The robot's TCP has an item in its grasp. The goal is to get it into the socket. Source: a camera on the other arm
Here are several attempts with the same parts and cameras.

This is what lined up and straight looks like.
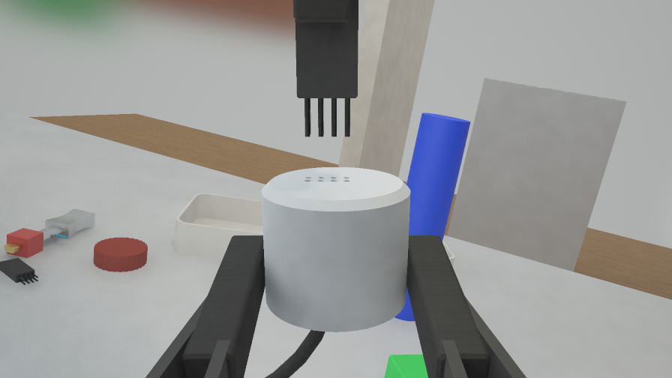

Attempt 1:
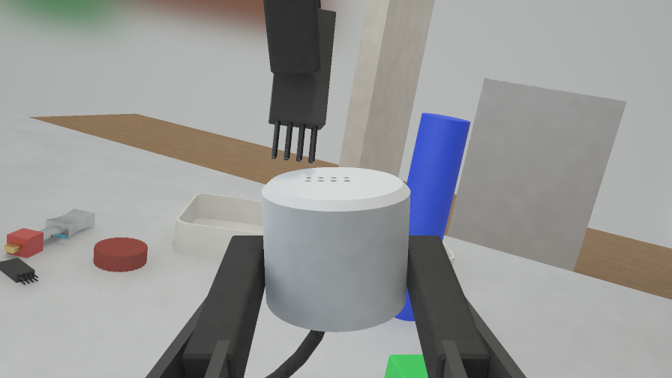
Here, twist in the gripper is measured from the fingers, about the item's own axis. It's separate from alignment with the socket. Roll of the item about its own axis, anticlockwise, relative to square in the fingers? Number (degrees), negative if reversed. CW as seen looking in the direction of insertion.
7.6
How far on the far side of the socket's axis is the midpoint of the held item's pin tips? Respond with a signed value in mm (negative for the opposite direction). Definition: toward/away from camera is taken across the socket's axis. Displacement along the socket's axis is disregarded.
3.6
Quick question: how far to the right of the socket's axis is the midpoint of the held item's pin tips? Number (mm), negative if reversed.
-7.0
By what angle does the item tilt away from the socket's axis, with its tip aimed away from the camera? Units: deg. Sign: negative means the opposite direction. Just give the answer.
-19.5
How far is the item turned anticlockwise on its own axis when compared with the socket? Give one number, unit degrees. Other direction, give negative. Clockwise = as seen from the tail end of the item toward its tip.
10.0
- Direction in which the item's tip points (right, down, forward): [-0.09, 0.99, -0.08]
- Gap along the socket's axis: 3.1 mm

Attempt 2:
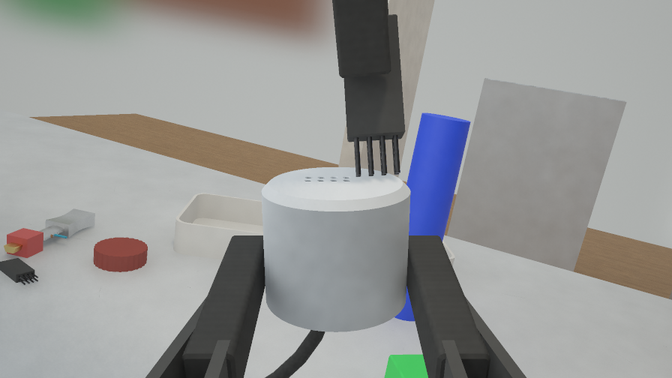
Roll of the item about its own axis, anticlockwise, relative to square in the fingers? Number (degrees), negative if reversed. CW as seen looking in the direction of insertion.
6.4
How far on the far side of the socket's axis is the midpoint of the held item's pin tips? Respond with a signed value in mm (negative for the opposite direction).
-0.3
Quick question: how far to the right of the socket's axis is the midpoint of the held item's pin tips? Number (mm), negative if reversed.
9.9
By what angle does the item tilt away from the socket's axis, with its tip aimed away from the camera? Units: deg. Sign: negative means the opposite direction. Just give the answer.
-20.1
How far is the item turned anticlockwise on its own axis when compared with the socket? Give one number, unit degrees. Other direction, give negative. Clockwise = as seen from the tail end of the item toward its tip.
-1.5
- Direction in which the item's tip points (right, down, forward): [0.06, 0.99, -0.09]
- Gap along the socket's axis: 1.0 mm

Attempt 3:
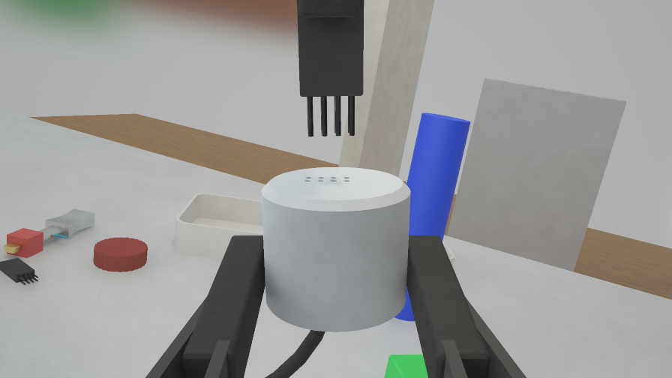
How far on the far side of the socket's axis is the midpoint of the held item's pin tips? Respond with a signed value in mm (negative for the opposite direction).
-3.3
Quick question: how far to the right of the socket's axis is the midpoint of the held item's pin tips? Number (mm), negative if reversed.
0.6
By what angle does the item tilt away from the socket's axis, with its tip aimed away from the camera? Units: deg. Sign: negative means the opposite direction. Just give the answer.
2.9
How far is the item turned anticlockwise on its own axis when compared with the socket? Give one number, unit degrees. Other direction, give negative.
4.6
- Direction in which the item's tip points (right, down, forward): [0.01, 0.95, 0.31]
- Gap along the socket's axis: 9.4 mm

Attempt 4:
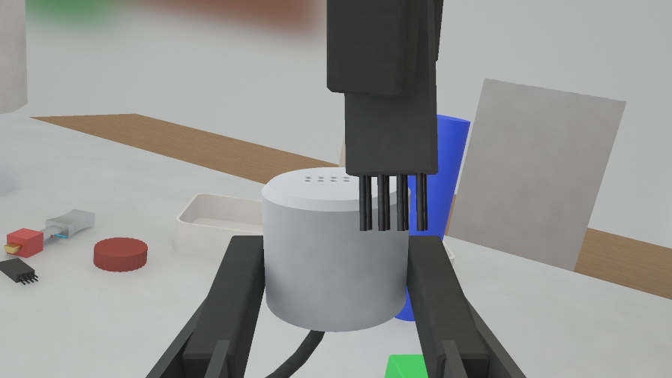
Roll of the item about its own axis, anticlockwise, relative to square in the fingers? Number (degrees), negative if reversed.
2.5
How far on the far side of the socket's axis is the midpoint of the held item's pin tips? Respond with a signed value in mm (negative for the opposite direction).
-32.4
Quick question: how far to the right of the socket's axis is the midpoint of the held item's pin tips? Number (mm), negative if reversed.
10.6
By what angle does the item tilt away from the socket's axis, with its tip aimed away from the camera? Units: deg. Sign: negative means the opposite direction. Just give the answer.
-17.4
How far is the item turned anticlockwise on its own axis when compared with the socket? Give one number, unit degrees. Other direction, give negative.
-20.1
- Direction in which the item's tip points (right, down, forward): [0.01, 1.00, -0.04]
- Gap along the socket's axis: 1.1 mm

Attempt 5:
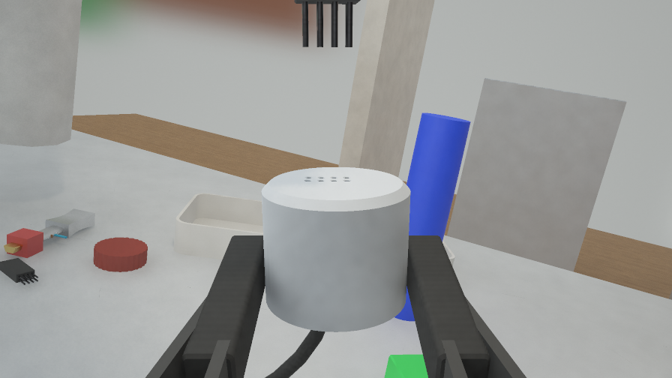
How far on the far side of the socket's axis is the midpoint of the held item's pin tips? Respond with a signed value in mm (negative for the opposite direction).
-4.4
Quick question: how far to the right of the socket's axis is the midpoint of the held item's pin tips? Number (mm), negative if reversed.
0.0
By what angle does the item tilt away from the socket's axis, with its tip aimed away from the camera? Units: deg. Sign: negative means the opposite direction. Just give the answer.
0.5
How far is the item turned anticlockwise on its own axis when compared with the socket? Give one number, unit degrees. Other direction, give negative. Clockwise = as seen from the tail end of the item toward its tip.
4.9
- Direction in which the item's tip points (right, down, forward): [0.00, 0.96, 0.27]
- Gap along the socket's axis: 25.0 mm

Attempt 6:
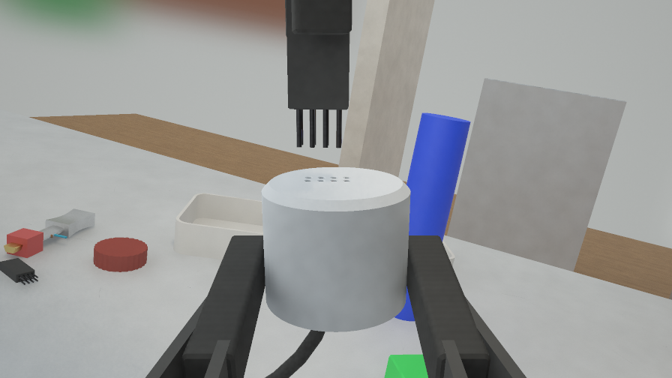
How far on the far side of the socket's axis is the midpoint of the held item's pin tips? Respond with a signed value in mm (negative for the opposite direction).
0.1
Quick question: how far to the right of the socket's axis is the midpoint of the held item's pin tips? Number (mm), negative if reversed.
-1.6
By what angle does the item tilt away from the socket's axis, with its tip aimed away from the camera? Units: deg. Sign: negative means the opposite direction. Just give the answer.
0.2
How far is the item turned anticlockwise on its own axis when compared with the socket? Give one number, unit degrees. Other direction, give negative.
-2.6
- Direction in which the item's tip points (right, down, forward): [-0.01, 0.96, 0.26]
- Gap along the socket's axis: 6.6 mm

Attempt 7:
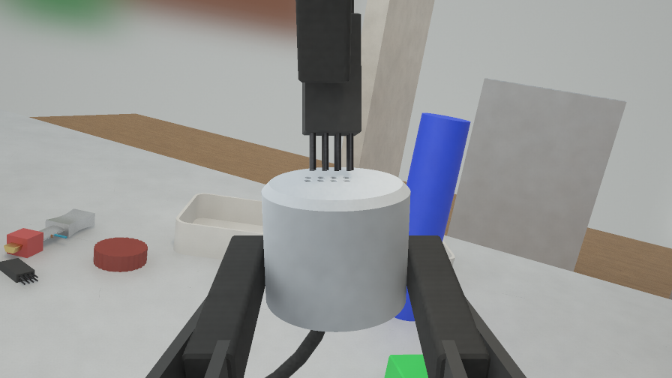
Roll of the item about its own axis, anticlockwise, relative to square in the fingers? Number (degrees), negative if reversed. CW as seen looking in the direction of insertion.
13.4
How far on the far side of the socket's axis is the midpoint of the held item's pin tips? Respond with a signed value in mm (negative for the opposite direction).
1.7
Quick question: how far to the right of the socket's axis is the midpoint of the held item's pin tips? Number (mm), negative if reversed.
0.7
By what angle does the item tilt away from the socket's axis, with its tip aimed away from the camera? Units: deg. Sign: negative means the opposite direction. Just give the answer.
-16.3
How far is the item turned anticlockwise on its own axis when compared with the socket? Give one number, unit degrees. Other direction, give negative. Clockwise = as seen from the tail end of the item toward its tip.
9.6
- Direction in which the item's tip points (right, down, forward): [0.00, 1.00, -0.02]
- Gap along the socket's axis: 1.3 mm
